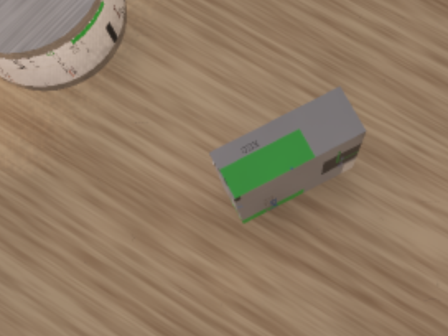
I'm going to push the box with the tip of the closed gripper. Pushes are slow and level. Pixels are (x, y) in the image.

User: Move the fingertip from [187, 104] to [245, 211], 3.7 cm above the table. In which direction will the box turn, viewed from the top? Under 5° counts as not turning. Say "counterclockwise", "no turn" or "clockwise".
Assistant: counterclockwise

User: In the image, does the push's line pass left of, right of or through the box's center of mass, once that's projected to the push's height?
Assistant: Left of it

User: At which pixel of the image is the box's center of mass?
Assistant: [287, 160]

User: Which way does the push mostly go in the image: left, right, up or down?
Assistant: down
